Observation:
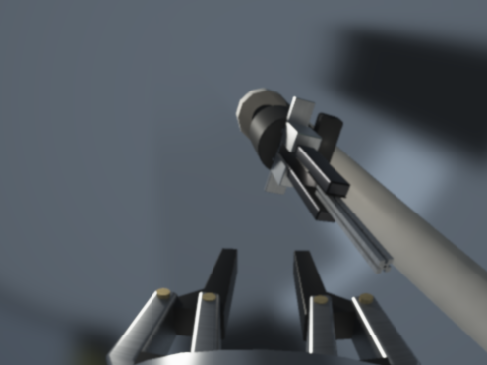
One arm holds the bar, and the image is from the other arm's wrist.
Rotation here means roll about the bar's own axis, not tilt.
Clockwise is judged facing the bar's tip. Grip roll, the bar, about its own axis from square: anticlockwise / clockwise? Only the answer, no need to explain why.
anticlockwise
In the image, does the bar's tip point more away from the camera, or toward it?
toward
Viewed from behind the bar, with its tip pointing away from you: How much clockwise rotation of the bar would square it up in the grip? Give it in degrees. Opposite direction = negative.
-12
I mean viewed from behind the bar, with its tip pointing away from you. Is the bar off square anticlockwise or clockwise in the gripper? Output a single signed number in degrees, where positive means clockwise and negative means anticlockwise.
12
